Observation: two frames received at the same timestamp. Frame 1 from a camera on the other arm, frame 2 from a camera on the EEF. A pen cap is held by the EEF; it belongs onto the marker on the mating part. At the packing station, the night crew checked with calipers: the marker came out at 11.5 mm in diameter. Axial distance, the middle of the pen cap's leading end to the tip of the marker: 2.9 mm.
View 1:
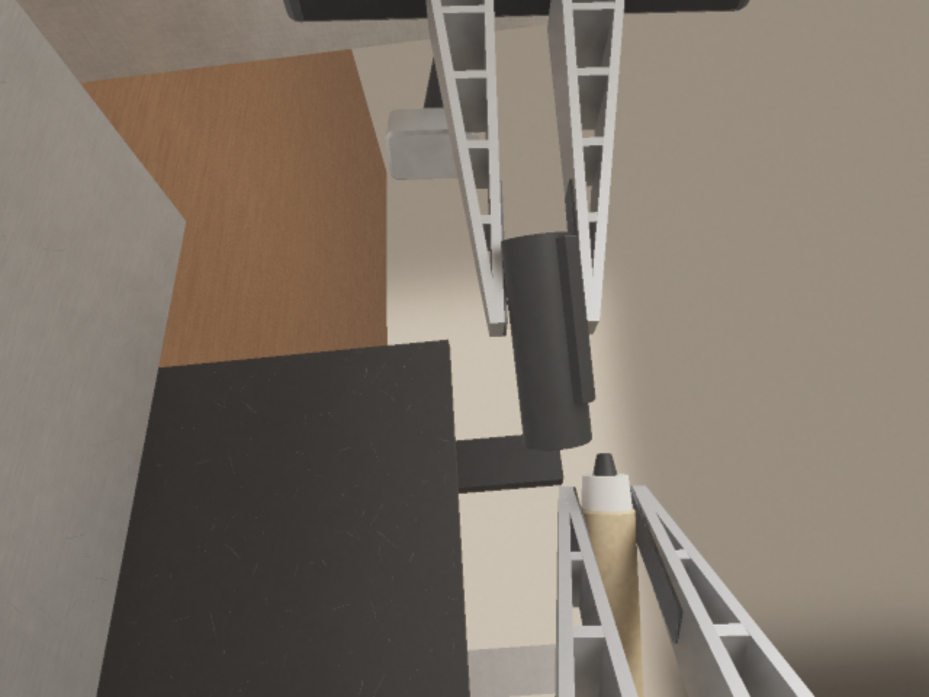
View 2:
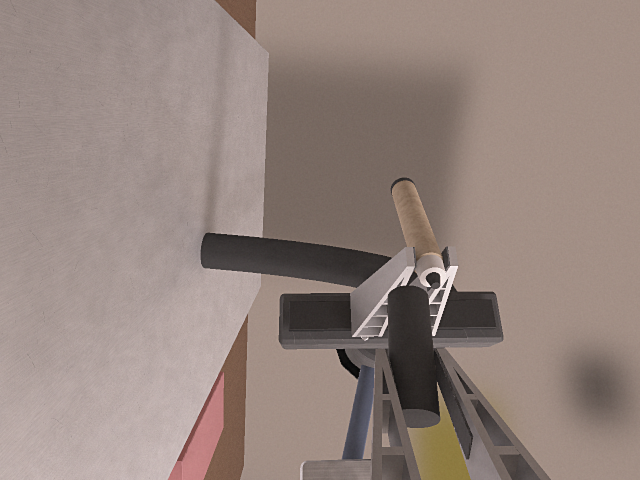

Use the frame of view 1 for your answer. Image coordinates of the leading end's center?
[557, 442]
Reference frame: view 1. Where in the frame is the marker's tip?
[604, 453]
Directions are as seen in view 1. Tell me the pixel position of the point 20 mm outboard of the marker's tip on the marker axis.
[600, 367]
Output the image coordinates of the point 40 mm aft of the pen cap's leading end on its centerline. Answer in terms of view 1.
[538, 266]
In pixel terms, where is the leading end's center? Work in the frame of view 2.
[407, 297]
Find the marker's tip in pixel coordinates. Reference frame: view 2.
[435, 285]
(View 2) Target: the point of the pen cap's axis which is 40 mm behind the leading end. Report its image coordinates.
[413, 398]
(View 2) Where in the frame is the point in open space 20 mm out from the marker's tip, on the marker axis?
[448, 324]
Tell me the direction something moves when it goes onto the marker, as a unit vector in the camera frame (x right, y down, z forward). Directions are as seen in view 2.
[-0.01, -0.59, 0.81]
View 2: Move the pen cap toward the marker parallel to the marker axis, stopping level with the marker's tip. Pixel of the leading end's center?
[406, 291]
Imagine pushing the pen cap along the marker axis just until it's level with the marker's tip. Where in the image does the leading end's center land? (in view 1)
[558, 454]
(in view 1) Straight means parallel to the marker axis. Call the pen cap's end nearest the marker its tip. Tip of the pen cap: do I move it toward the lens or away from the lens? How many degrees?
Toward the lens, 12°
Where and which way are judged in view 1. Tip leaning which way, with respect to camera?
Away from the camera.
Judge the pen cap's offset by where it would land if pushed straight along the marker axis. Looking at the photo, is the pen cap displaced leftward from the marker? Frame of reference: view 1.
Yes
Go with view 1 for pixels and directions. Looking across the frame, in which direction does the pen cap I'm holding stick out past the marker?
To the left.
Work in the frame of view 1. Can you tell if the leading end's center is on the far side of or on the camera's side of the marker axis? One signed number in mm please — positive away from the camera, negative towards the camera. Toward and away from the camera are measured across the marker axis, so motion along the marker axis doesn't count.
-4.9
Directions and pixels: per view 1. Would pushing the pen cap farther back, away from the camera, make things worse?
No
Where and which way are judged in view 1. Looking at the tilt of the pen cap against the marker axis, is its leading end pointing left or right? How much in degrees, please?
right, 4°
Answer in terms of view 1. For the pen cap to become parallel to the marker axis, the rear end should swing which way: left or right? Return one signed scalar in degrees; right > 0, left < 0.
+4
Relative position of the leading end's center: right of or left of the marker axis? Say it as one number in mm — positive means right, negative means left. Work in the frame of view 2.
-11.4
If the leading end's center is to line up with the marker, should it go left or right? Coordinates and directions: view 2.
right
